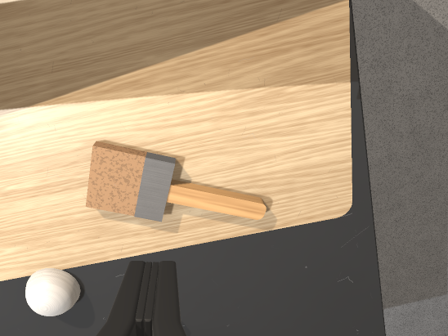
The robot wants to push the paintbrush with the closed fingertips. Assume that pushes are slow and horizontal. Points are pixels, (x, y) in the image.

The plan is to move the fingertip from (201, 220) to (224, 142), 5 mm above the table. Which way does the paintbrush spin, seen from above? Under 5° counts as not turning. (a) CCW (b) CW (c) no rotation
a
